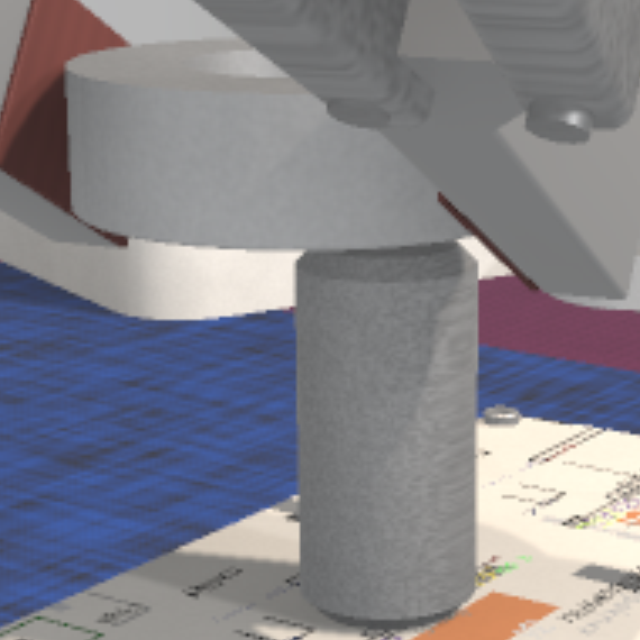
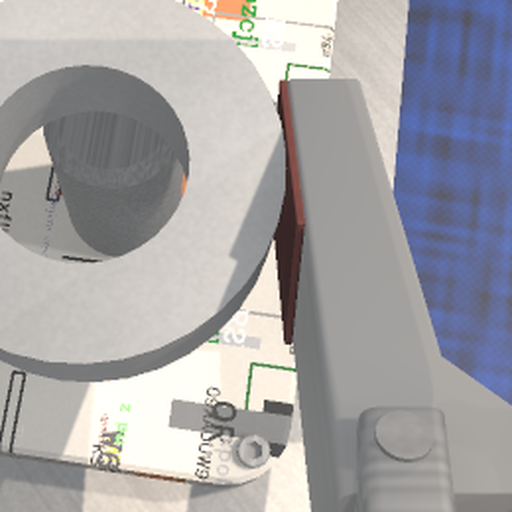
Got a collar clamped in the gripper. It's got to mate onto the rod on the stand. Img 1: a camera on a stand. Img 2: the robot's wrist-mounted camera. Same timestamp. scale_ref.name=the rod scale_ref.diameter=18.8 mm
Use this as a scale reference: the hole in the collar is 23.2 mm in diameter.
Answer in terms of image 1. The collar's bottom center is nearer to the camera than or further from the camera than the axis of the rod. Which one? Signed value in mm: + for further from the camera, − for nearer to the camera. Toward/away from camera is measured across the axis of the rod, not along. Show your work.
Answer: Image 1: bottom at (308, 203), rod at (386, 243)
Image 2: bottom at (93, 199), rod at (112, 116)
Let g be the gap along the axis, d the offset away from image 1's camera, and s the offset to the right in image 1
s ≈ -7.7 mm
In image 1 it looks 3.8 mm out along the axis: 0.98 g + 0.2 d = 3.8
In image 2 it looks -9.6 mm out along the axis: 0.38 g + 0.88 d + 0.29 s = -9.6
Solving: g = 6.1 mm, d = -11.0 mm
Answer: -11.0
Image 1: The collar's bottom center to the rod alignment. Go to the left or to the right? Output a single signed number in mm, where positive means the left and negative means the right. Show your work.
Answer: Bottom at (308, 203), rod at (386, 243)
Gap along the axis ≈ 6.2 mm
Pushed straight on, it lands at (309, 267)
Its miss has a component of 77.3 px to the left
Scale that way ≈ 10.09 px/mm
Offset = 77.3 / 10.09 = 7.7 mm
Answer: -7.7
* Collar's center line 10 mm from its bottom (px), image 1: (306, 99)
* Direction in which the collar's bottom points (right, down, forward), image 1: [-0.01, 0.97, 0.26]
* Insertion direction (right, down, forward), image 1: [-0.01, 0.97, 0.26]
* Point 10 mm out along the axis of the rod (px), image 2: (107, 85)
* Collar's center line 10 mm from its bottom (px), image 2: (86, 171)
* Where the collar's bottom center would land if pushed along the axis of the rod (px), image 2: (96, 214)
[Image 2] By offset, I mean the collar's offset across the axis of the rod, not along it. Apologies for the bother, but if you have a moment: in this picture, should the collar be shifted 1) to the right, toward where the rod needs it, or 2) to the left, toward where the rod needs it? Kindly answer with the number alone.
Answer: 1
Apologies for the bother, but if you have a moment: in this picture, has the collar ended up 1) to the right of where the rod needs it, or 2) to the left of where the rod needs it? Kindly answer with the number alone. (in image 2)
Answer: 2
